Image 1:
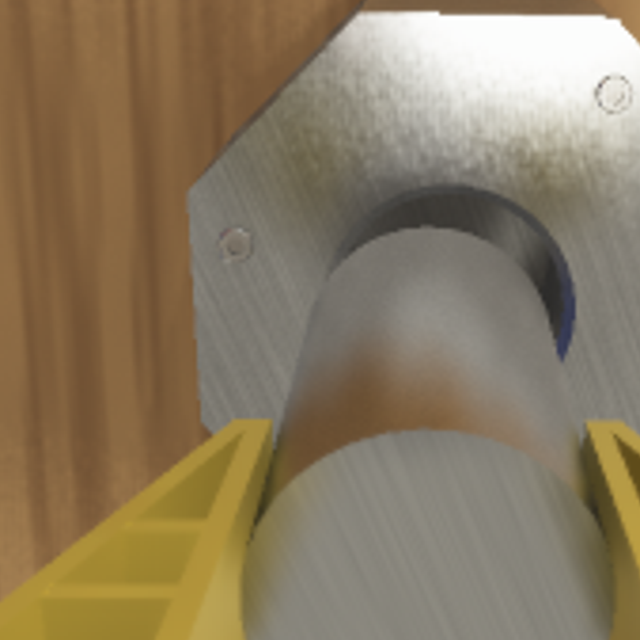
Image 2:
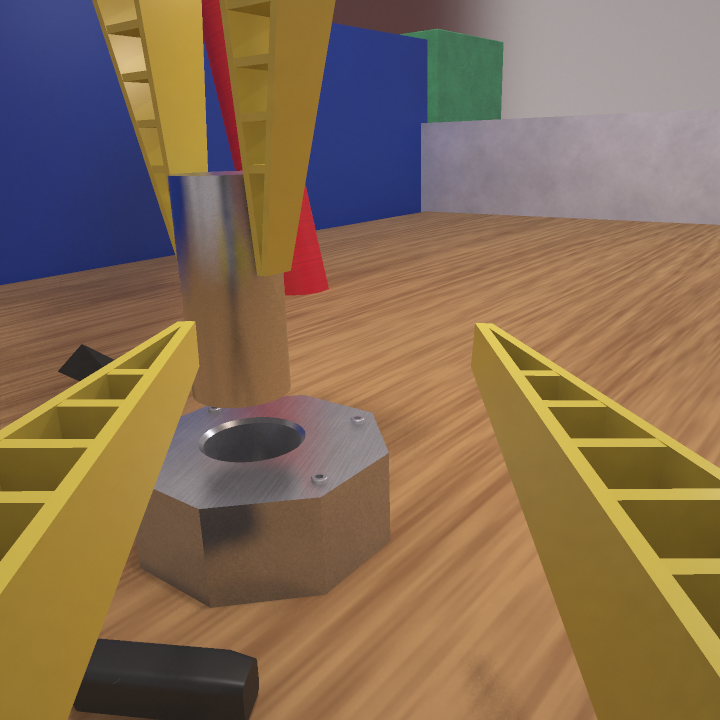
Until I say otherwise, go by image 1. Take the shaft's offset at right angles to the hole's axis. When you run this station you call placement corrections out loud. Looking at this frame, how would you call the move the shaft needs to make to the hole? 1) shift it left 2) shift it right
2
